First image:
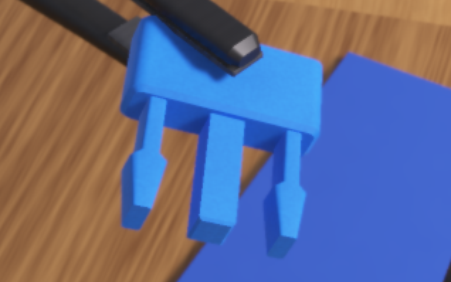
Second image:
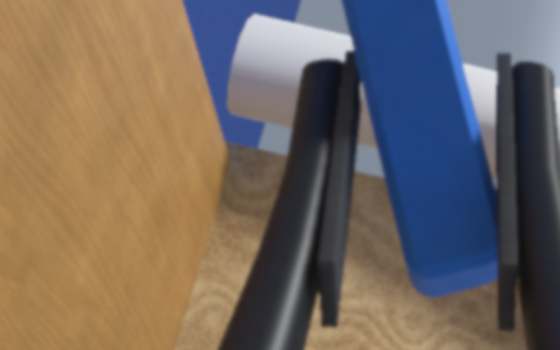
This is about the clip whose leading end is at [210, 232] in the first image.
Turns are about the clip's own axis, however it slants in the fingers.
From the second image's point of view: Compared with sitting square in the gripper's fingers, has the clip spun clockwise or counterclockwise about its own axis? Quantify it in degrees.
Counterclockwise, 15 degrees
